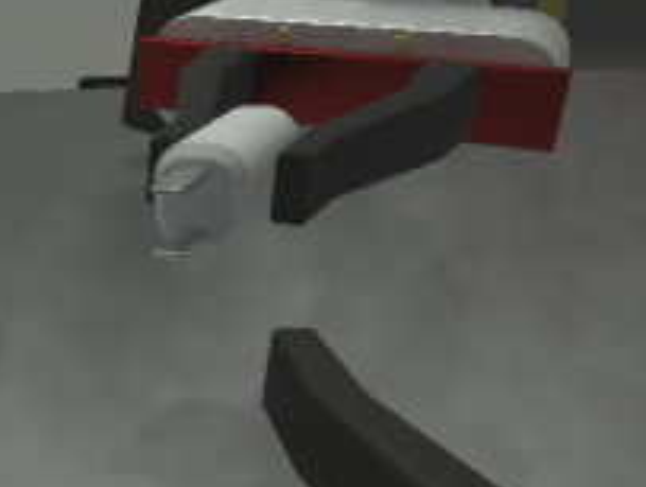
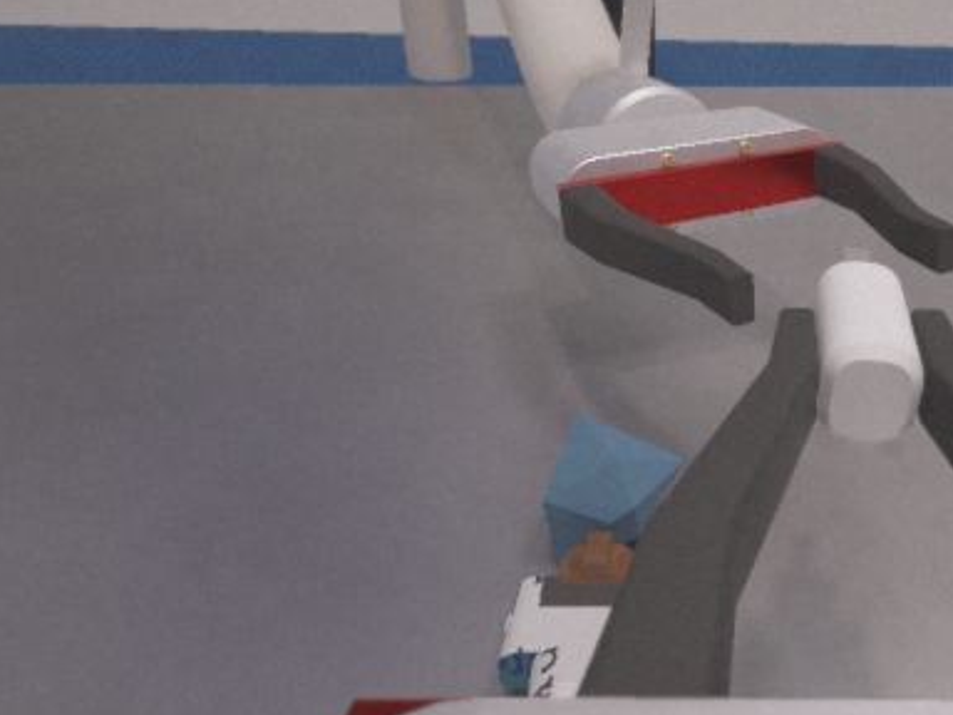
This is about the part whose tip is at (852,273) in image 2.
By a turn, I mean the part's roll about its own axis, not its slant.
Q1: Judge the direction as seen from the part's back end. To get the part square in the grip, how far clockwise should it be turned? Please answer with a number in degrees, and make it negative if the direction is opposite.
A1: -5.9

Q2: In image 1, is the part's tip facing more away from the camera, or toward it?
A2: toward

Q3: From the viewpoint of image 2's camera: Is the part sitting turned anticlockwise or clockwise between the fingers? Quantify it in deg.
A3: clockwise, 5.9°

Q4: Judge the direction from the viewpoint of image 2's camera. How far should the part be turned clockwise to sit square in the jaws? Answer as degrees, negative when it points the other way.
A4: -5.9
